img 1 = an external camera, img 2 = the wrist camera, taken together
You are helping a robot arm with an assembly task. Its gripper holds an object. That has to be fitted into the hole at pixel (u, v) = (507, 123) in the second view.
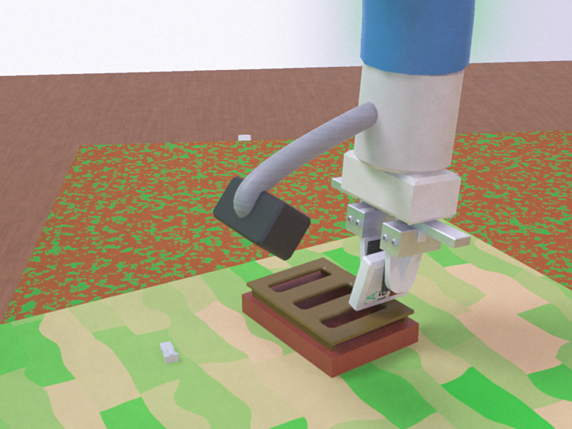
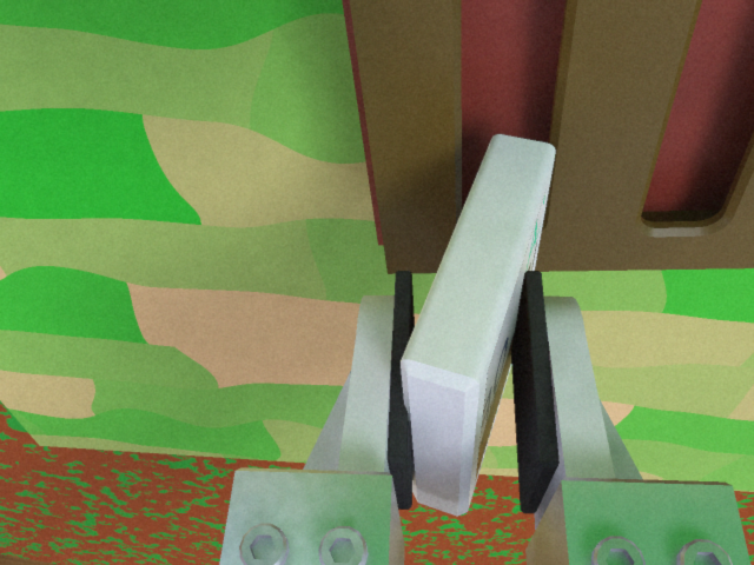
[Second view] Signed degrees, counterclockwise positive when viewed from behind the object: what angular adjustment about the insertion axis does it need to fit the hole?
+2
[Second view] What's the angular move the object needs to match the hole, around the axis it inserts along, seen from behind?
2 degrees counterclockwise
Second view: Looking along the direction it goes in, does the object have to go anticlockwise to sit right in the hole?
Yes
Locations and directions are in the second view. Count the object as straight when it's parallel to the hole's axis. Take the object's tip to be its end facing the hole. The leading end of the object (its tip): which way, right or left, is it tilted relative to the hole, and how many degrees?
Right, 18°
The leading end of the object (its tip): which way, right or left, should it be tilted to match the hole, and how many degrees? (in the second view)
Left, 18°
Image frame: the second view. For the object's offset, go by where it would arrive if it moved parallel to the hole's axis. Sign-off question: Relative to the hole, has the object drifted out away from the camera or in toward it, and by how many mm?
Out away from the camera, 21 mm
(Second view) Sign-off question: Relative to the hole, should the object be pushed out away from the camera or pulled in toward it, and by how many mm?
In toward the camera, 21 mm
